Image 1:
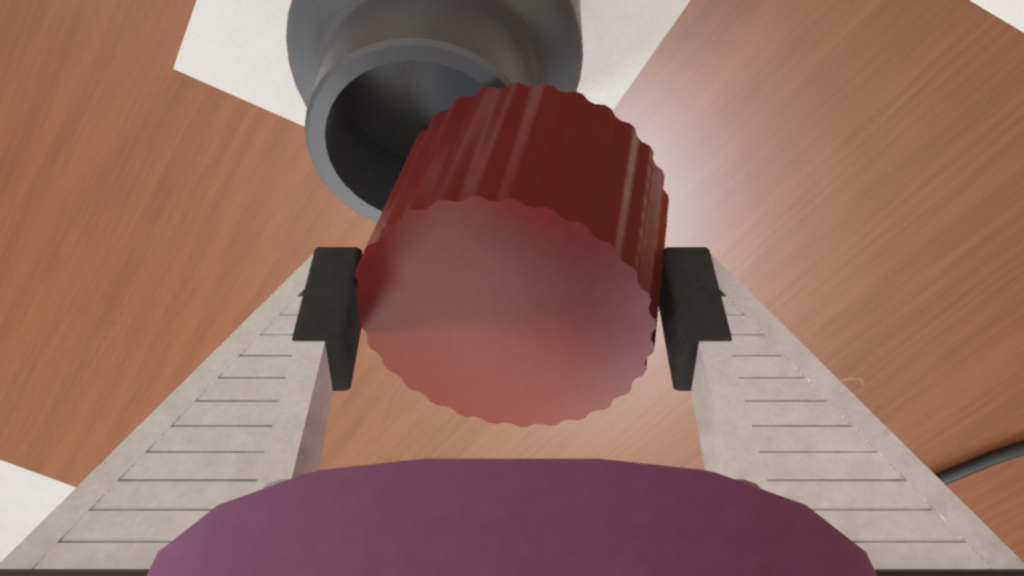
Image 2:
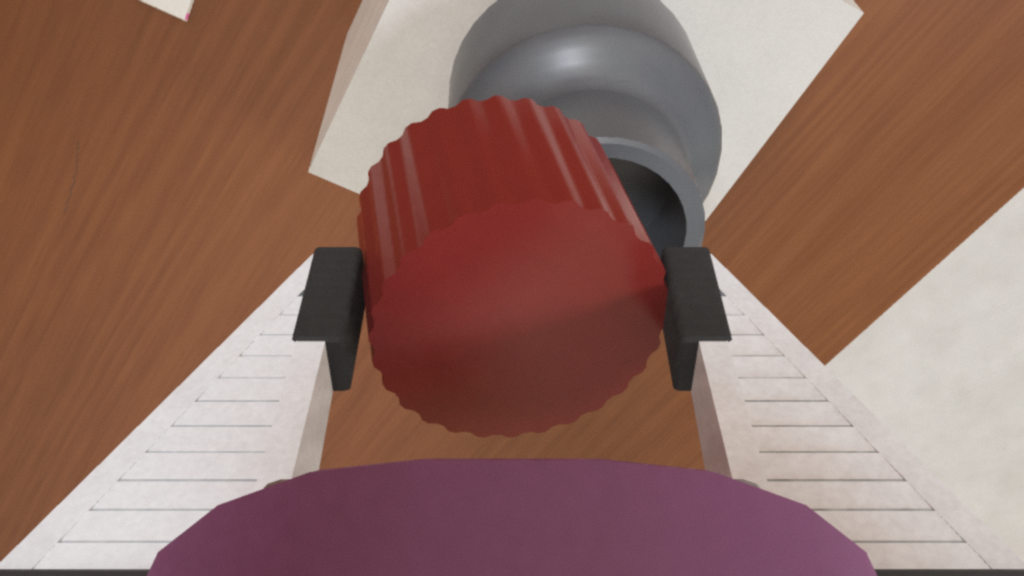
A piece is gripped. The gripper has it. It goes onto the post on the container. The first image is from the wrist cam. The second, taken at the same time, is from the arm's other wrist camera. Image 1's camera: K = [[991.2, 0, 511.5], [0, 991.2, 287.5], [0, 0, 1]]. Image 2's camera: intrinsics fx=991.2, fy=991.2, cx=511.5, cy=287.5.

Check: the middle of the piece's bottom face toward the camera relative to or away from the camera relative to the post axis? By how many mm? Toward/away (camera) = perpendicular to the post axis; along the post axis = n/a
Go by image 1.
5.0 mm away
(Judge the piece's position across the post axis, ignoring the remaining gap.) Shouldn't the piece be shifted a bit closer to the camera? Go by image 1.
Yes
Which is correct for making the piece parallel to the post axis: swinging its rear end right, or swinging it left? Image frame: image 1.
right
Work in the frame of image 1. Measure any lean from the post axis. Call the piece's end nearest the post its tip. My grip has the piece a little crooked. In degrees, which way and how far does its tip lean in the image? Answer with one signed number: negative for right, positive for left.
-9°
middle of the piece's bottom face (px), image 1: (534, 201)
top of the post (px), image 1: (420, 145)
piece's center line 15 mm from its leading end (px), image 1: (517, 265)
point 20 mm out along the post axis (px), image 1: (405, 231)
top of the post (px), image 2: (597, 235)
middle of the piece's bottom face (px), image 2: (489, 215)
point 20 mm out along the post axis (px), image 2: (611, 314)
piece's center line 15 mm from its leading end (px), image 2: (506, 274)
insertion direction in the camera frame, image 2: [-0.03, -0.59, 0.81]
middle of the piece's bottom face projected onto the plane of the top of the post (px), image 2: (489, 200)
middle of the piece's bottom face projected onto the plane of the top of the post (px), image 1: (535, 184)
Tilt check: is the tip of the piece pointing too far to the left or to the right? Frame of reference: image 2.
left
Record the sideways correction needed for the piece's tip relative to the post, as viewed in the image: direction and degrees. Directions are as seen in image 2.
Right, 9°
